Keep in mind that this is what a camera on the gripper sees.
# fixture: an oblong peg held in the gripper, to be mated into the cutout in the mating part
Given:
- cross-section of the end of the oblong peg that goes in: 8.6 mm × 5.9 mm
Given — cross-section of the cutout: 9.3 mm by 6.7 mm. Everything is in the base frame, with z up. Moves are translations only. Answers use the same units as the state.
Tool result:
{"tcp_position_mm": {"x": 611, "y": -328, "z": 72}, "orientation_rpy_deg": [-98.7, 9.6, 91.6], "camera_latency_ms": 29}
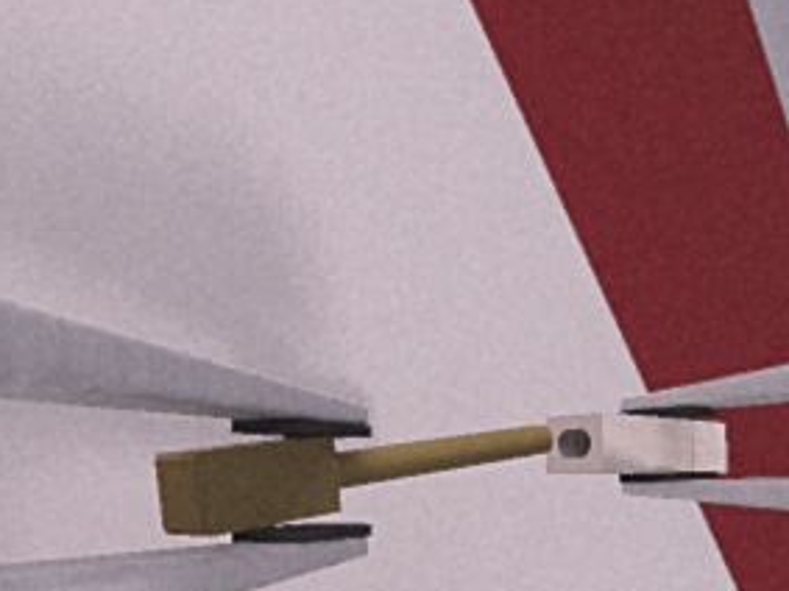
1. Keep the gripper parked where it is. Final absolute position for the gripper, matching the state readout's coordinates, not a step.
{"x": 611, "y": -328, "z": 72}
